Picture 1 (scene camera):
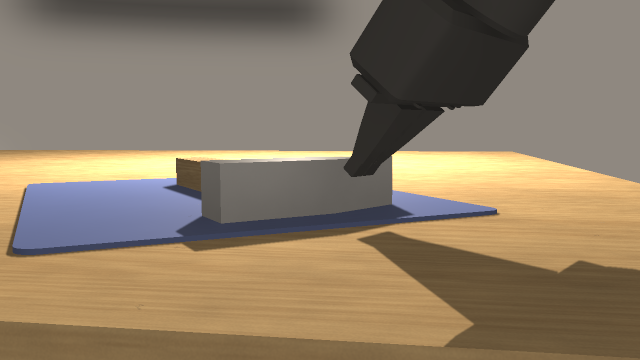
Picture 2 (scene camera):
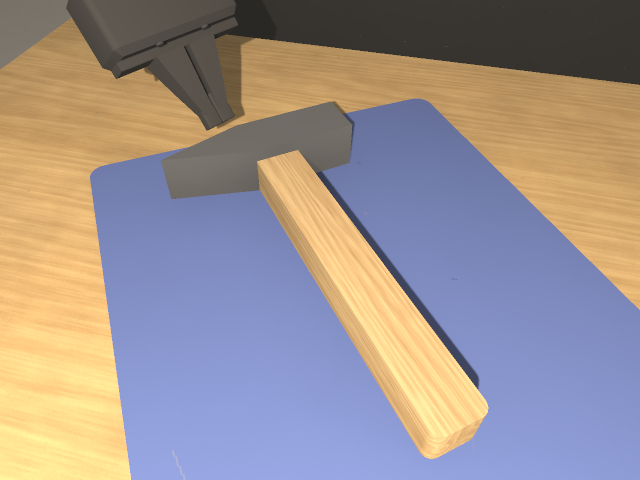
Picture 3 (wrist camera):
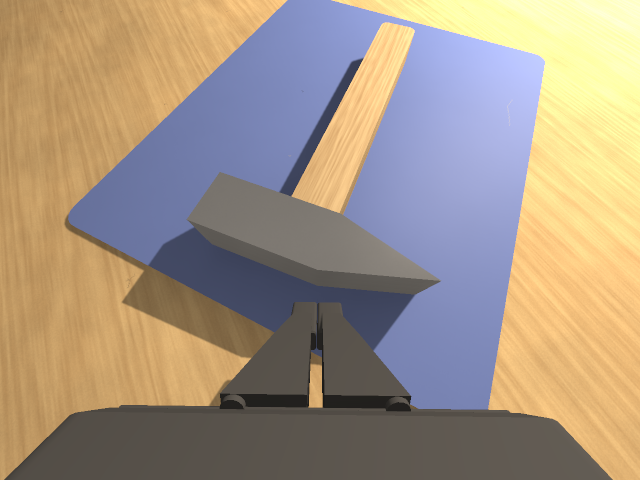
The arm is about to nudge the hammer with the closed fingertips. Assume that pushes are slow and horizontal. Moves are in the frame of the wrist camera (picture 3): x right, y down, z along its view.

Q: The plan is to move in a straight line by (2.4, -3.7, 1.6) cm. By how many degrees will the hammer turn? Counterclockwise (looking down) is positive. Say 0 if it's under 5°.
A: 28

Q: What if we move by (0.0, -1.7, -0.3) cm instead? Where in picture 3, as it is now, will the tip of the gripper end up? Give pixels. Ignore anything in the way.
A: (316, 272)

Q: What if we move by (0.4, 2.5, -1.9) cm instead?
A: (327, 391)

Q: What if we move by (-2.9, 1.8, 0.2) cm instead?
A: (252, 349)

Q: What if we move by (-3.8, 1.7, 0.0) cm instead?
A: (231, 347)
